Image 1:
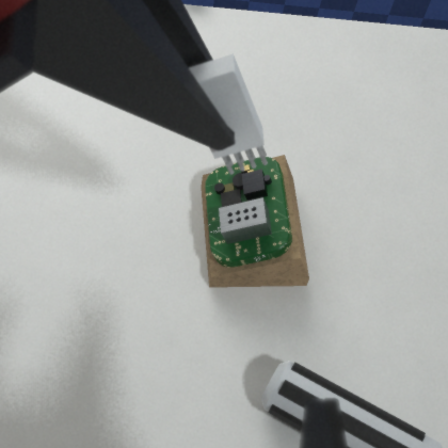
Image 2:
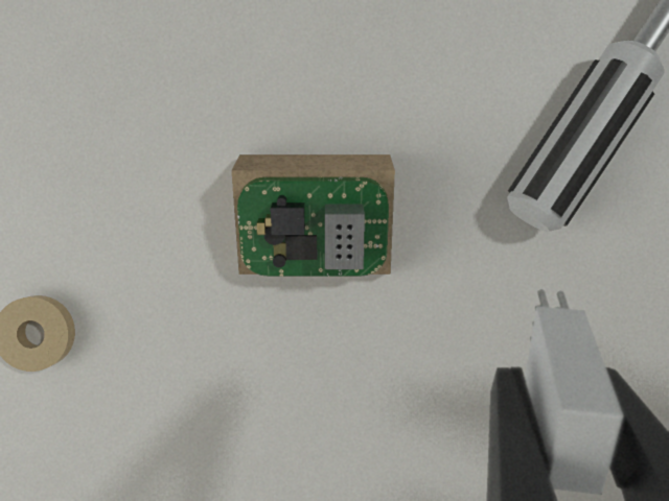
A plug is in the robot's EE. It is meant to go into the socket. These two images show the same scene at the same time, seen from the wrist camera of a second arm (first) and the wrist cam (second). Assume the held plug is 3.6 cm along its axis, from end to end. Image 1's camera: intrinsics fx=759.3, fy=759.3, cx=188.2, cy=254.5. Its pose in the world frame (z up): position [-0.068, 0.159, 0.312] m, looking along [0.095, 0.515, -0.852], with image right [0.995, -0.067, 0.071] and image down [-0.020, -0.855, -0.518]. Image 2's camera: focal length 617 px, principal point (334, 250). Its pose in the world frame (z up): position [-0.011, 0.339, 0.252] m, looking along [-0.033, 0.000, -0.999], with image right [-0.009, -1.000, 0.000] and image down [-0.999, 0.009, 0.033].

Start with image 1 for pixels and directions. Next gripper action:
Swing the plug's rear end 10 deg toward the viewer, pivoting on its leading end. Shift the plug 9.5 mm to the left and 41.7 mm away from the viewer. Then slide it straight in.
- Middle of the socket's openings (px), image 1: (242, 215)
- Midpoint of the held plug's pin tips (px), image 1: (248, 164)
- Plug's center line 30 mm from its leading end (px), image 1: (214, 88)
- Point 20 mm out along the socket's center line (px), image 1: (229, 189)
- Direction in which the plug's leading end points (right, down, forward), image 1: [0.36, 0.60, 0.72]
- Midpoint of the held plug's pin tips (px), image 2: (546, 316)
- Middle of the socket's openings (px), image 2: (344, 242)
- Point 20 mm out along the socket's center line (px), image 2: (345, 269)
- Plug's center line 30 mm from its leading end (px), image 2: (574, 423)
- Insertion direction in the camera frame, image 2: [0.00, -0.41, 0.91]
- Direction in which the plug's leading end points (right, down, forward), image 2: [0.16, -0.44, 0.88]
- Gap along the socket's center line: 81.4 mm
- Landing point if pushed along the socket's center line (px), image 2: (465, 183)
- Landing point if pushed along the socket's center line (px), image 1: (301, 283)
